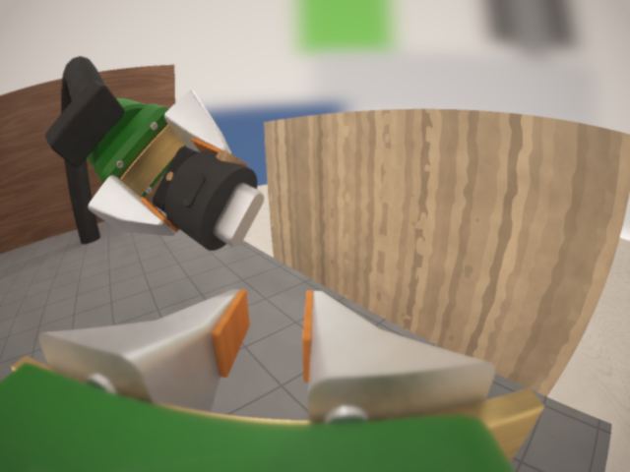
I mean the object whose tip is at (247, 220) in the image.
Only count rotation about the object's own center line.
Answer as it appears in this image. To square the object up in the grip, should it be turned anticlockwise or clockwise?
clockwise
